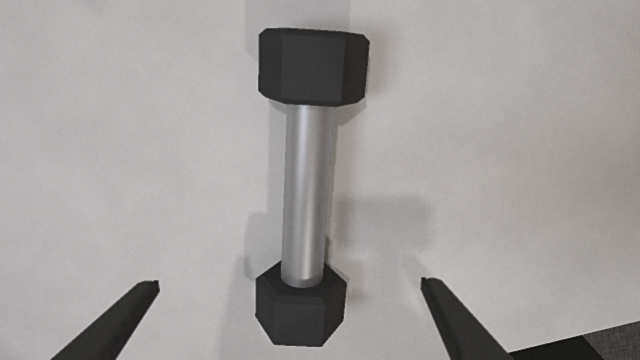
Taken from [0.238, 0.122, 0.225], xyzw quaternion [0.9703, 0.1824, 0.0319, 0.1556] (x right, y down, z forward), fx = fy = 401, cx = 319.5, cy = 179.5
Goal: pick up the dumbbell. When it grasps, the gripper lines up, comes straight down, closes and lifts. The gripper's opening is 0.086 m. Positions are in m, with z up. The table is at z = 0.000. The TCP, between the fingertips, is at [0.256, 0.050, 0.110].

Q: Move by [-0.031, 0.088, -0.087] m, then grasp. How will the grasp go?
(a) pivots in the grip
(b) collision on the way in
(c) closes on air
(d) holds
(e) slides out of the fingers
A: c

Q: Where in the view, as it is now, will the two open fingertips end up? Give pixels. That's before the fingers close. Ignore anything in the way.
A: [211, 5] and [397, 4]

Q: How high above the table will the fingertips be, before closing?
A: 0.023 m

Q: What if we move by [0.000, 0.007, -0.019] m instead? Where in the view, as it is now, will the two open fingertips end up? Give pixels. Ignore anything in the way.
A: [183, 241] and [415, 239]

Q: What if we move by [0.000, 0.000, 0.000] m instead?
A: [159, 285] and [420, 282]
